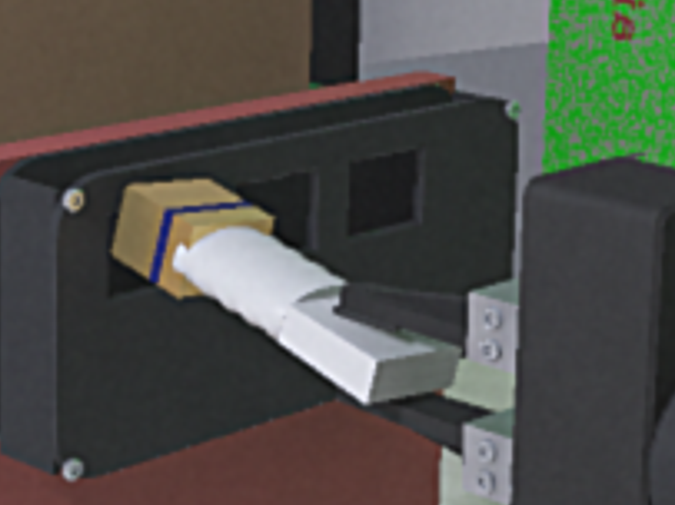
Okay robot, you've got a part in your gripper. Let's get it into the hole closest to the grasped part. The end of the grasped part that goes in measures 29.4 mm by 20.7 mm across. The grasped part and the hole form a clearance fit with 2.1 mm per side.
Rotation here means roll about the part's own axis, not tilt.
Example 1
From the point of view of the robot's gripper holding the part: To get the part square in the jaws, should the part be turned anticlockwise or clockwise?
Anticlockwise
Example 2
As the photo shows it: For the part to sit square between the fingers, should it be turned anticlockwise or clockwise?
Anticlockwise
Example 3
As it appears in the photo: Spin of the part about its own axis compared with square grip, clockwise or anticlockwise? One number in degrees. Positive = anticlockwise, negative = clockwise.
-5
